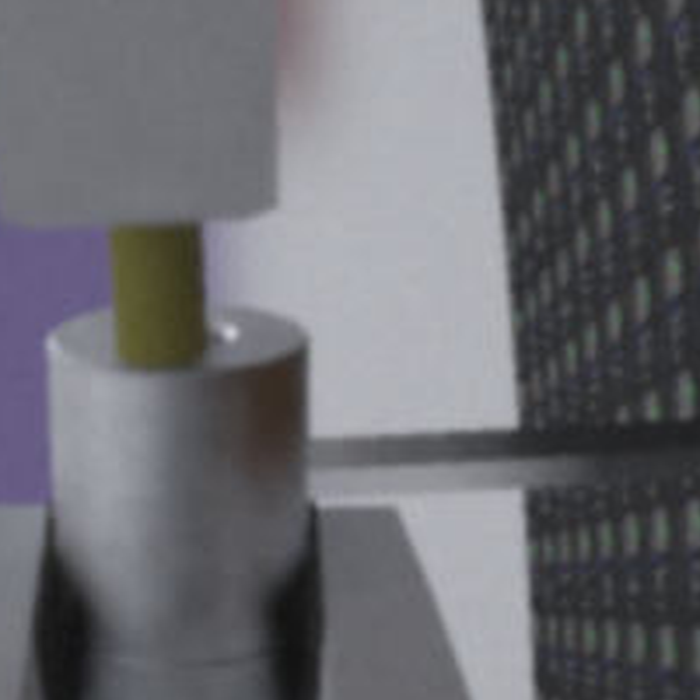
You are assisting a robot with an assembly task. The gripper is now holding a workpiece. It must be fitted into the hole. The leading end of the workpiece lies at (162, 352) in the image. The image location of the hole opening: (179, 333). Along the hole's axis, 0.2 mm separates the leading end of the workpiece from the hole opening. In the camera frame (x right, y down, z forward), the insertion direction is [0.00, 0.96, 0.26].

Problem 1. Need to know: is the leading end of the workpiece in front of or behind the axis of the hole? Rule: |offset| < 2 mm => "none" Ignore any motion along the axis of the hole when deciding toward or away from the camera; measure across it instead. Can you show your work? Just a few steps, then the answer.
Leading end at (162, 352), hole at (179, 333)
Gap along the axis ≈ 0.2 mm
Pushed straight in, it lands at (162, 355)
Its miss has a component of 21.8 px toward the viewer
Scale that way ≈ 3.84 px/mm
Offset = 21.8 / 3.84 = 5.7 mm
Final answer: In front
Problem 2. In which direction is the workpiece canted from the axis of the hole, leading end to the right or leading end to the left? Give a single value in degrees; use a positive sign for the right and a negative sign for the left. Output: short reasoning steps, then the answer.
Leading end at (162, 352)
10 mm back along its center line: (154, 213)
If it were straight, that would be at (160, 212)
The difference has a component of 6.1 px to the left
At about 14.55 px/mm, that's 6.1 / 14.55 = 0.4 mm
Its back end leans asin(0.4 / 10) = 2° that way, so its leading end points to the right
Final answer: +2
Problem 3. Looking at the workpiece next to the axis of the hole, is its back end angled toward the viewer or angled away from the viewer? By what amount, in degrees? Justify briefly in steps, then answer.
If it were straight, the workpiece would be seen about 73° from end-on
It's seen about 73° from end-on
Its back end leans 73 - 73 = 0°
Final answer: 0 degrees
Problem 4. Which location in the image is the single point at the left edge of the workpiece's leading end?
(116, 354)
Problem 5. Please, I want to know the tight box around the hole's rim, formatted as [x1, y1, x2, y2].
[129, 320, 228, 347]
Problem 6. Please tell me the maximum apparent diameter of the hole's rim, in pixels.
99
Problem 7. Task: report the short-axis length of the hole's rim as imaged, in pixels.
27
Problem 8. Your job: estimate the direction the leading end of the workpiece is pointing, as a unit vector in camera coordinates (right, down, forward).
[0.04, 0.96, 0.28]
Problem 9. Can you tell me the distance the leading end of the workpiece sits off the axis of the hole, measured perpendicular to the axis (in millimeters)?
5.8
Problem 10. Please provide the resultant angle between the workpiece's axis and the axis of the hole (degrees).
3
